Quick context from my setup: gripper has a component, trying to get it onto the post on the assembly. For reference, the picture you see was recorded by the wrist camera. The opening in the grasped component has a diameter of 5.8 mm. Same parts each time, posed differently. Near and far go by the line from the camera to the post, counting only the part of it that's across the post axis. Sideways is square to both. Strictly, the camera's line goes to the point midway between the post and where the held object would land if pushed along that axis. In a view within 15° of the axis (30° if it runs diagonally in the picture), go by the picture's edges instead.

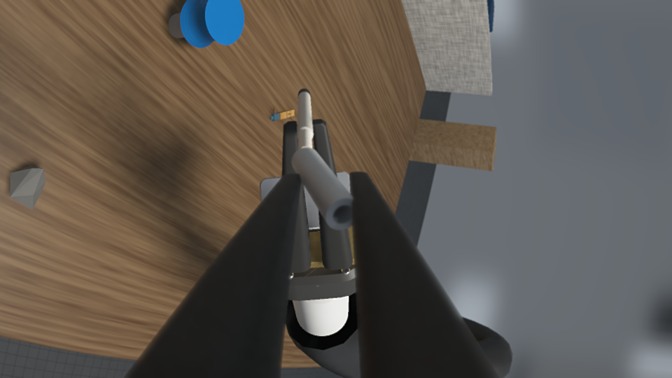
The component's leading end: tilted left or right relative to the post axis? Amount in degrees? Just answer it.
Left, 15 degrees

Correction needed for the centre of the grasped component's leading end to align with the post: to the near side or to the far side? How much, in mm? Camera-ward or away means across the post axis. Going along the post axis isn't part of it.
0.0 mm

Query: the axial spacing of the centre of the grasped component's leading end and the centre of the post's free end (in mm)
7.5 mm

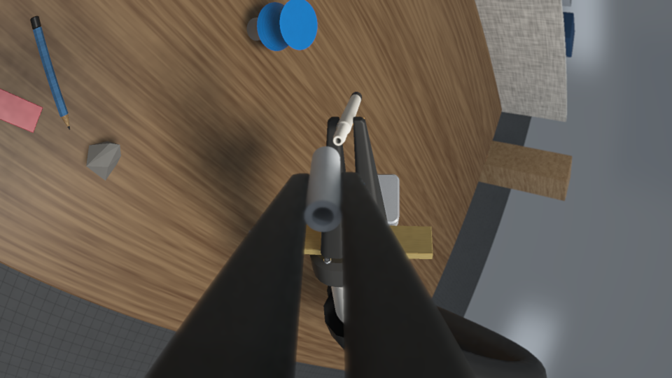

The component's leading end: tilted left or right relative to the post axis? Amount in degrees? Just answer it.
Left, 8 degrees

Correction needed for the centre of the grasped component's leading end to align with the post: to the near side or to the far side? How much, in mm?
Far side, 3.2 mm

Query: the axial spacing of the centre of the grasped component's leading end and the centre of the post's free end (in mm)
30.4 mm

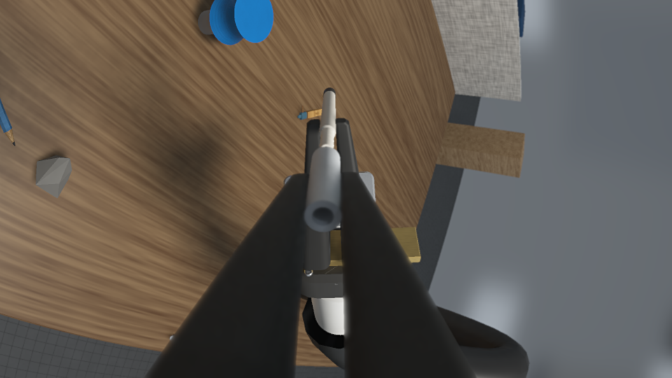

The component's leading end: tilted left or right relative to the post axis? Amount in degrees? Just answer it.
0 degrees

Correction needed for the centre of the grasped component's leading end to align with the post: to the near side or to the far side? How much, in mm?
0.0 mm

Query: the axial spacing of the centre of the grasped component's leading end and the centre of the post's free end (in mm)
8.7 mm
